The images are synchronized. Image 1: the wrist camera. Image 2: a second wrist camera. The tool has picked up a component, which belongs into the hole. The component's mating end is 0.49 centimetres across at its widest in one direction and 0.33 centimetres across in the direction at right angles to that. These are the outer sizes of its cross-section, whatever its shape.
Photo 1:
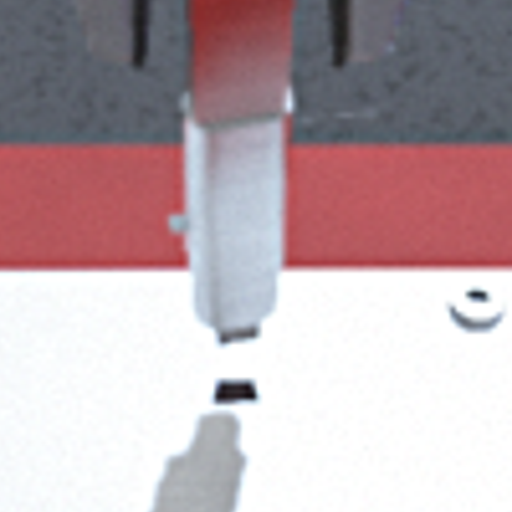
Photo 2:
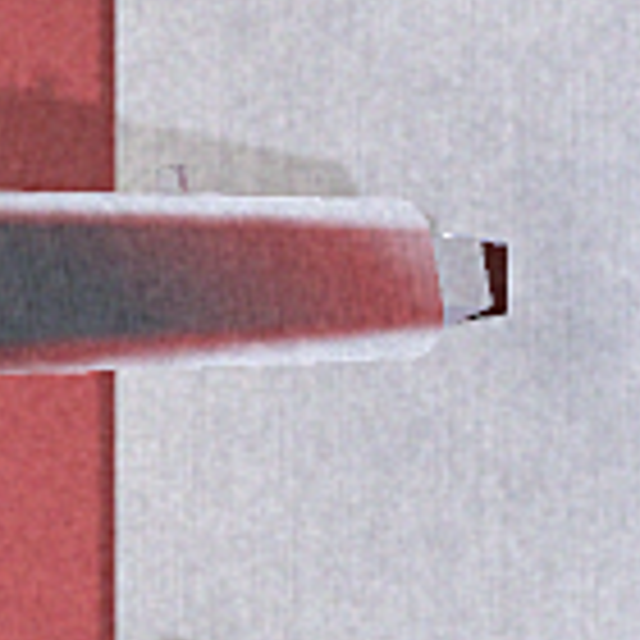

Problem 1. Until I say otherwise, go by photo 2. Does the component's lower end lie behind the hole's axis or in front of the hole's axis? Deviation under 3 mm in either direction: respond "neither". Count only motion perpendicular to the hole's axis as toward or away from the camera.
neither
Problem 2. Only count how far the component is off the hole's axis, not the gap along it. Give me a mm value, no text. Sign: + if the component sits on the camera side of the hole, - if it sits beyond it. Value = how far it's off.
1.7
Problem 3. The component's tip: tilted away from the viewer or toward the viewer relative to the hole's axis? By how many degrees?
17.3° toward
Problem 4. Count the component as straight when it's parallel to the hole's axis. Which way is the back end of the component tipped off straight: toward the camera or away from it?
The back end is tipped away from the camera.
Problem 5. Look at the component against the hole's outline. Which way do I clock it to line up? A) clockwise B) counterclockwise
A
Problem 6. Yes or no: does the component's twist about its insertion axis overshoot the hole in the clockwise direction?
No
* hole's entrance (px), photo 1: x=235, y=390
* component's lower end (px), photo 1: x=235, y=331
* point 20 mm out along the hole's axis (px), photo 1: x=235, y=247
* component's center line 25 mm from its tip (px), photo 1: x=236, y=202
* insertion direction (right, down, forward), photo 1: [0.00, 0.79, 0.61]
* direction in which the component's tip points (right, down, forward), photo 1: [-0.01, 0.57, 0.82]
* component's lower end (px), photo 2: x=464, y=278
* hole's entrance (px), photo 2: x=476, y=279
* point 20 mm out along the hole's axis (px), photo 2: x=349, y=278
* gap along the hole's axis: 6.9 mm
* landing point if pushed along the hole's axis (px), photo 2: x=503, y=278
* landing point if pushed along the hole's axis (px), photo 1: x=235, y=378
